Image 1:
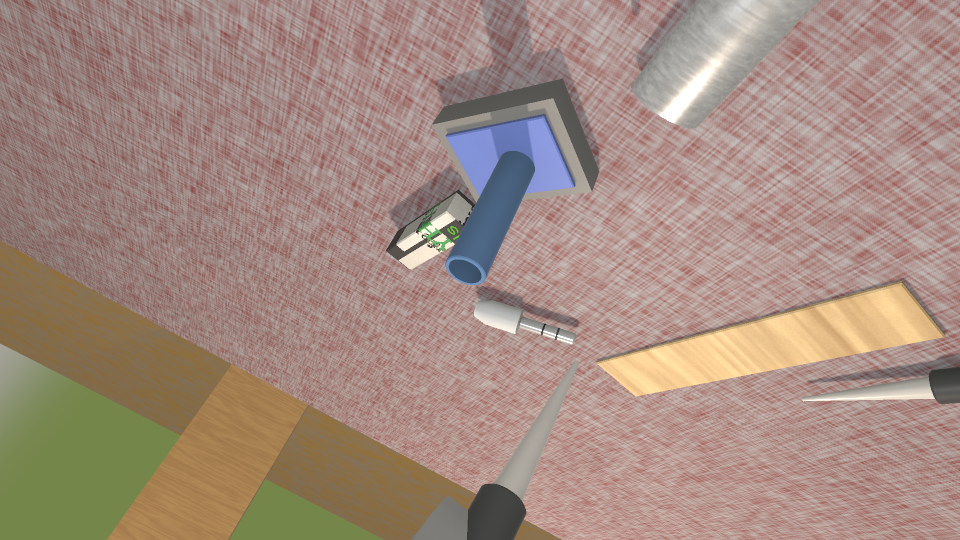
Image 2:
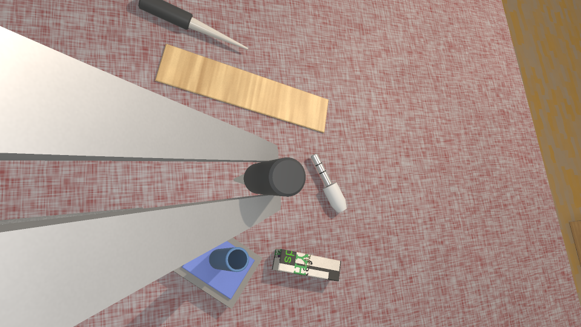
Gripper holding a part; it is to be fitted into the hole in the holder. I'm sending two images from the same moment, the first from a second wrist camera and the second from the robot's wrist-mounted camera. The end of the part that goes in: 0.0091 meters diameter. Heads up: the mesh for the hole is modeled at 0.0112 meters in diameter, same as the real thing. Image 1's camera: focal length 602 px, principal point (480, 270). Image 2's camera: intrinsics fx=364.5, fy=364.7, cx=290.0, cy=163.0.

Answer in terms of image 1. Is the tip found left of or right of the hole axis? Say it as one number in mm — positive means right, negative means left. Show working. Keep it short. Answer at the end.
Tip at (576, 362), hole at (465, 271)
Gap along the axis ≈ 9.1 mm
Pushed straight in, it lands at (583, 339)
Its miss has a component of 135.1 px right
Scale that way ≈ 3.12 px/mm
Offset = 135.1 / 3.12 = 43.3 mm
=> 43.3
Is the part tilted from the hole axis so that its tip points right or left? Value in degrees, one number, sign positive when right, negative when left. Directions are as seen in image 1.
9
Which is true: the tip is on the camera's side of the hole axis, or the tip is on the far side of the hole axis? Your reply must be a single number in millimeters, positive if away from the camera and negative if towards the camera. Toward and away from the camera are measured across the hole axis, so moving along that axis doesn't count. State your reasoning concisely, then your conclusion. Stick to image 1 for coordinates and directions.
Image 1: tip at (576, 362), hole at (465, 271)
Image 2: tip at (235, 179), hole at (237, 259)
Let g be the gap along the axis, d the offset away from image 1's camera, and s the offset to the right in image 1
s ≈ 43.3 mm
In image 1 it looks 10.4 mm out along the axis: 0.82 g + 0.57 d - 0.08 s = 10.4
In image 2 it looks -3.9 mm out along the axis: 0.25 g + 0.89 d - 0.37 s = -3.9
Solving: g = 9.2 mm, d = 11.0 mm
=> 11.0
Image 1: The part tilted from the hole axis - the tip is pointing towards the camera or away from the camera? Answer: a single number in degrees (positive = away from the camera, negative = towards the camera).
5
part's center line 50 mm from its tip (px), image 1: (505, 496)
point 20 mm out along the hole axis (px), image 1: (440, 320)
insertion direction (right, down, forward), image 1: [0.35, -0.73, 0.59]
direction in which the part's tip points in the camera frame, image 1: [0.48, -0.61, 0.64]
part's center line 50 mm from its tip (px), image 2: (257, 178)
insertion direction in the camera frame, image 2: [-0.38, 0.23, 0.90]
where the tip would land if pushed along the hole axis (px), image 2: (231, 182)
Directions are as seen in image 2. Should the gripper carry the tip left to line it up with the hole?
no
